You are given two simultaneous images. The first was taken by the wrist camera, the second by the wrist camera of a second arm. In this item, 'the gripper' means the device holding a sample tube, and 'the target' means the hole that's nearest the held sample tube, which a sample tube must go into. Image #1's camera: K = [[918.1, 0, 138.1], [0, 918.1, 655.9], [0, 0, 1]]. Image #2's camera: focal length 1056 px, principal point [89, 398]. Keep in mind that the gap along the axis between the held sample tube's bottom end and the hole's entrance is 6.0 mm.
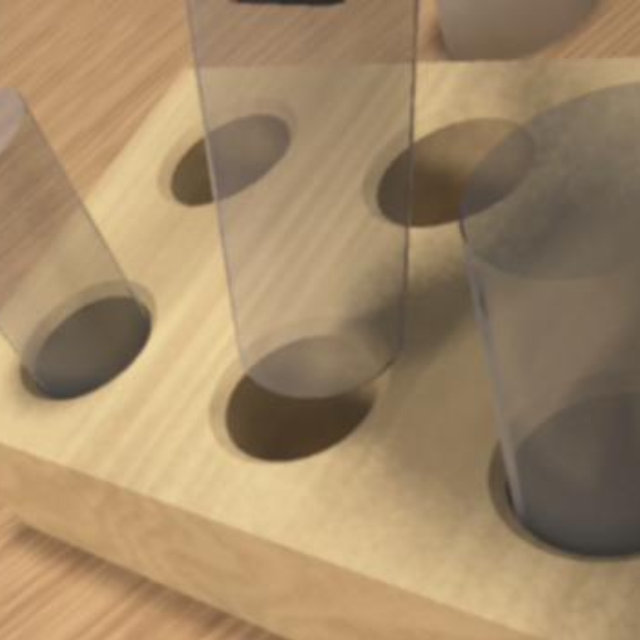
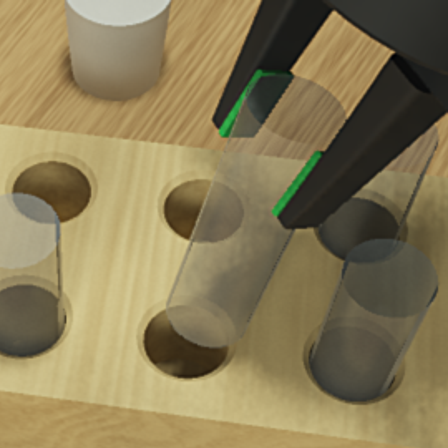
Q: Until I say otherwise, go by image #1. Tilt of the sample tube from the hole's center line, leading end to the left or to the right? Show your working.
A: Leading end at [319, 344]
30 mm back along its center line: [307, 114]
If it were straight, that would be at [240, 139]
The difference has a component of 72.1 px to the right
At about 10.29 px/mm, that's 72.1 / 10.29 = 7.0 mm
Its back end leans asin(7.0 / 30) = 13° that way, so its leading end points to the left
=> left
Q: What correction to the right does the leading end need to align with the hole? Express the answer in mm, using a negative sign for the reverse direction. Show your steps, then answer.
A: Leading end at [319, 344], hole at [296, 388]
Gap along the axis ≈ 6.0 mm
Pushed straight in, it lands at [332, 375]
Its miss has a component of 38.2 px to the right
Scale that way ≈ 7.64 px/mm
Offset = 38.2 / 7.64 = 5.0 mm
=> -5.0
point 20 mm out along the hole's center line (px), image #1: [246, 276]
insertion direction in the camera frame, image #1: [0.43, 0.45, 0.78]
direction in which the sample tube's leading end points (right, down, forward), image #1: [0.21, 0.50, 0.84]
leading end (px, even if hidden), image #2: [205, 316]
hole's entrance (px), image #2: [186, 337]
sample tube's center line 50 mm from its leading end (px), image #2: [270, 168]
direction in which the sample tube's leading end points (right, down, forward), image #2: [-0.19, 0.58, 0.80]
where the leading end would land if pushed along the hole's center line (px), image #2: [203, 329]
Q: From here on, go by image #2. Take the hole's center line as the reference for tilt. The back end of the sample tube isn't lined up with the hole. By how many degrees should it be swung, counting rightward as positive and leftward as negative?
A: -9°
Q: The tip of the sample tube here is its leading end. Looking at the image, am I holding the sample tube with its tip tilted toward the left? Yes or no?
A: Yes
